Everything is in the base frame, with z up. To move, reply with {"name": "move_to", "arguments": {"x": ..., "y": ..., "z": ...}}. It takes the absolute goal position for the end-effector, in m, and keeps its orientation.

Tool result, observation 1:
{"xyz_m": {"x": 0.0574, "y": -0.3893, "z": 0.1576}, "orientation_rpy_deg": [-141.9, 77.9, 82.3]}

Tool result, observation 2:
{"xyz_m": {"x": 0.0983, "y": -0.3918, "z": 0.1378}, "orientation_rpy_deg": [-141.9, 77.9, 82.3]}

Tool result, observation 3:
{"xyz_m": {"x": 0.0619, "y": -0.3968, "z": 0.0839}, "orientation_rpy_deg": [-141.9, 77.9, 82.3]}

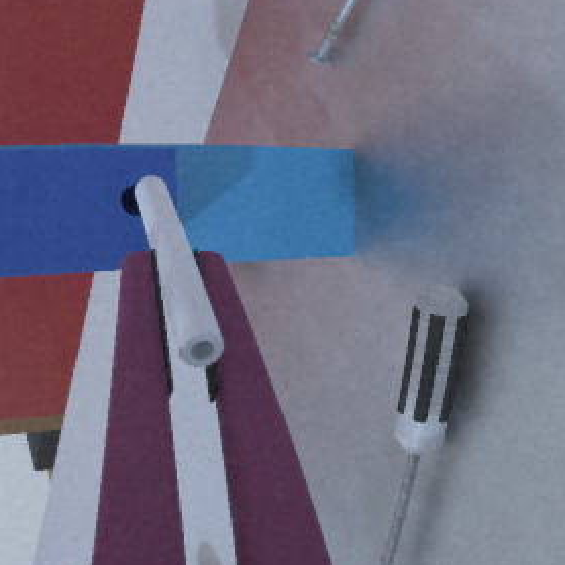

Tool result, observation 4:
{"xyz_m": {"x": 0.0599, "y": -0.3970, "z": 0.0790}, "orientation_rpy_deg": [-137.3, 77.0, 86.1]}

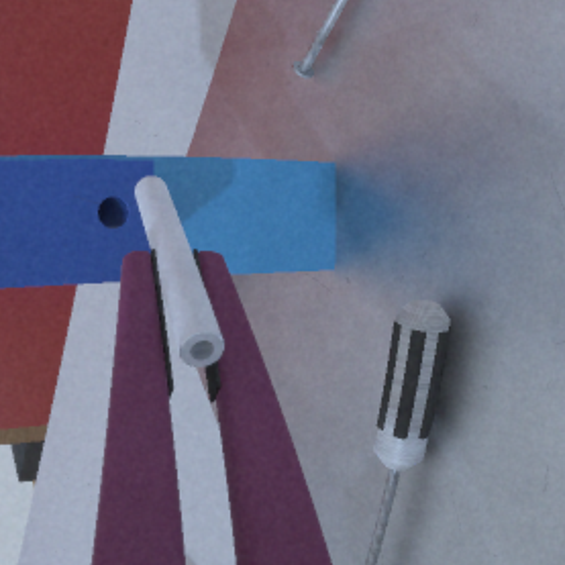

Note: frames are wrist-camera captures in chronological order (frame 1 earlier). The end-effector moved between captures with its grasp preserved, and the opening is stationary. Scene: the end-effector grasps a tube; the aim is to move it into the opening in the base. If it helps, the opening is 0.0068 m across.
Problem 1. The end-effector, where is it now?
{"x": 0.0599, "y": -0.3970, "z": 0.0790}
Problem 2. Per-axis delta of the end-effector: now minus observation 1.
{"x": 0.0025, "y": -0.0077, "z": -0.0786}
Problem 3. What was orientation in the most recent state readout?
[-137.3, 77.0, 86.1]
